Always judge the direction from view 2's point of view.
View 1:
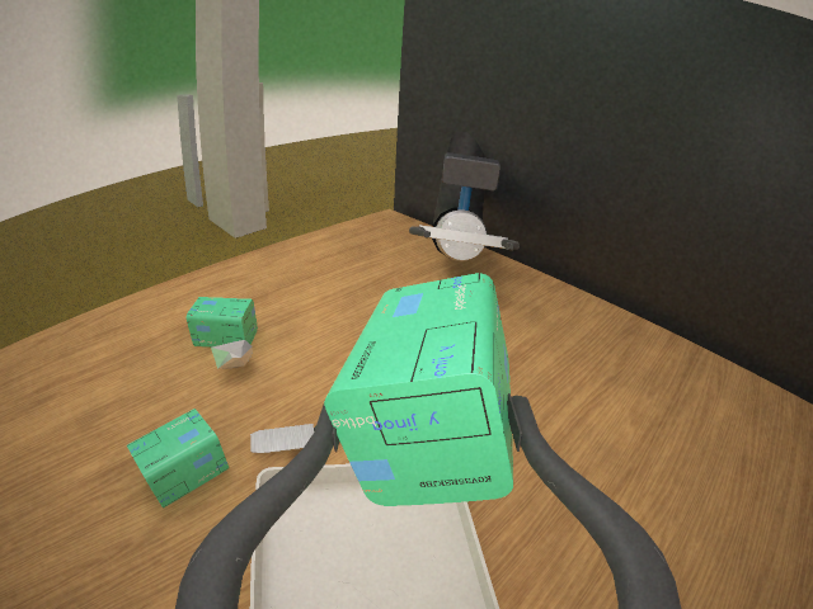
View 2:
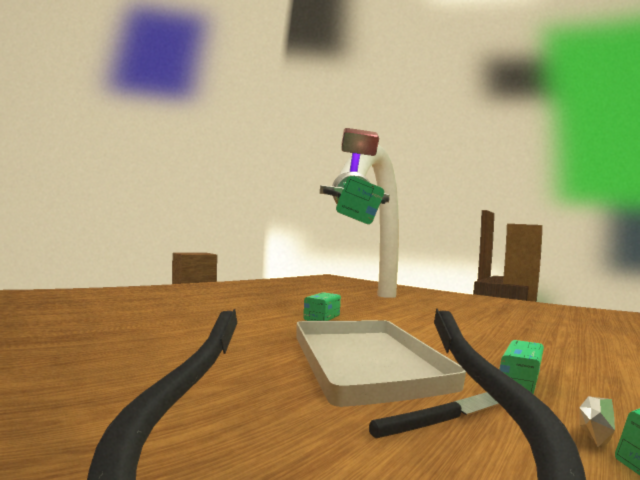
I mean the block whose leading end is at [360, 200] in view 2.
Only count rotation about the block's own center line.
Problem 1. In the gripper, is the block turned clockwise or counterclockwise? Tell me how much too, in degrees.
Clockwise, 14 degrees
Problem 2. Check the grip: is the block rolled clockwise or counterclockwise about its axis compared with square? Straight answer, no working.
Clockwise
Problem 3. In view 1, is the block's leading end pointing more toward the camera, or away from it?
Away
